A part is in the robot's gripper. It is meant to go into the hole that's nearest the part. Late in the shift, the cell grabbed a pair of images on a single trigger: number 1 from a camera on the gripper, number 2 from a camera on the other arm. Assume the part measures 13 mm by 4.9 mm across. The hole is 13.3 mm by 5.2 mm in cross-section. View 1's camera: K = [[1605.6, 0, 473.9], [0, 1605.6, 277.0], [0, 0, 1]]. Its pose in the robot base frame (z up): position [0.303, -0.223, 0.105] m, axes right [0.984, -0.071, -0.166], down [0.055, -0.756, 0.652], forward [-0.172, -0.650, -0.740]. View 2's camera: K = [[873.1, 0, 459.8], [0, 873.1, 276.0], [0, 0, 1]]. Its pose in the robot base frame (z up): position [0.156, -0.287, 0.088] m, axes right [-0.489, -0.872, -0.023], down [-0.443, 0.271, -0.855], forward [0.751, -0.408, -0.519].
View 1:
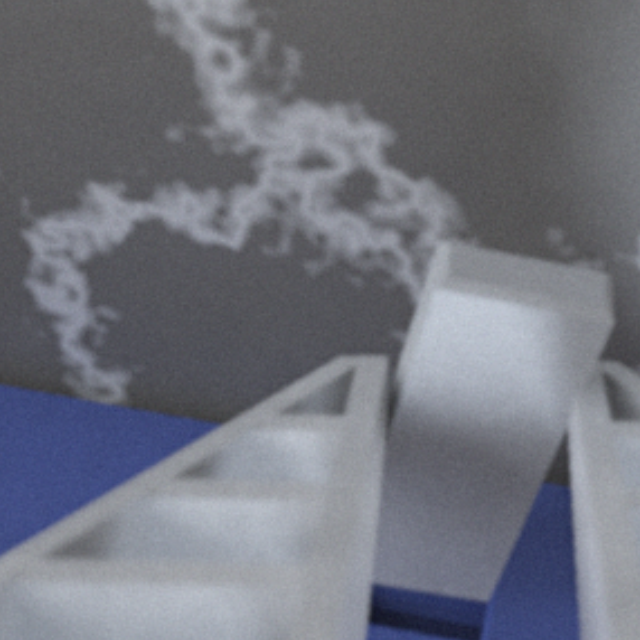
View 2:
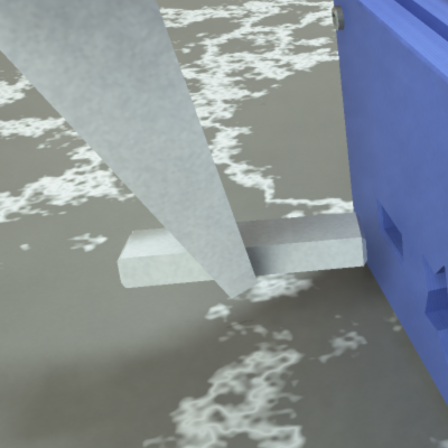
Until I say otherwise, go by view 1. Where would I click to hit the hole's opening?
[412, 602]
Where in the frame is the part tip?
[414, 570]
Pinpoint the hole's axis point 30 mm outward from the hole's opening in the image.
[432, 367]
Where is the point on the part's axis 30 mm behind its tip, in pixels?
[500, 347]
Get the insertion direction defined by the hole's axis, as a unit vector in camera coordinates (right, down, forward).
[-0.08, 0.74, 0.67]
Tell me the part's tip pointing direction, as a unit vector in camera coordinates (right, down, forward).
[-0.24, 0.68, 0.69]
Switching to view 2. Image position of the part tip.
[363, 237]
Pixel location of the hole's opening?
[390, 232]
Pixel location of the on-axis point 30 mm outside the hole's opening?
[207, 268]
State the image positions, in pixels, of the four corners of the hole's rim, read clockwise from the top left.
[377, 202], [400, 236], [402, 264], [380, 229]
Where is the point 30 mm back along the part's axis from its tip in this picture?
[176, 254]
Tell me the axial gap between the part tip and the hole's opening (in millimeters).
4.6 mm
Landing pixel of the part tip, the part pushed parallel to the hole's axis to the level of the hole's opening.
[390, 232]
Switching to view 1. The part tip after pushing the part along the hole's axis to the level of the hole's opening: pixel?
[412, 602]
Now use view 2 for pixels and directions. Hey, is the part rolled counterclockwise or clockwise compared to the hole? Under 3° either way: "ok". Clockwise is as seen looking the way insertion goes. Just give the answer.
counterclockwise
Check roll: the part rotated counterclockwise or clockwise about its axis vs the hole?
counterclockwise
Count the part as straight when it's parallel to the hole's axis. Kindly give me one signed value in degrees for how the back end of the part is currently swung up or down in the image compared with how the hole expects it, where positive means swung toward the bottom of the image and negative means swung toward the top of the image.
-6°
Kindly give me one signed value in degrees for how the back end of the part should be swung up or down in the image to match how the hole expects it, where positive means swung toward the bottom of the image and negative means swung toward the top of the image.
+6°
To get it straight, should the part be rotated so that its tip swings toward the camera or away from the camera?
Away from the camera
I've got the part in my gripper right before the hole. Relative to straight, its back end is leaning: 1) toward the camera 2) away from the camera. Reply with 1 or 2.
2
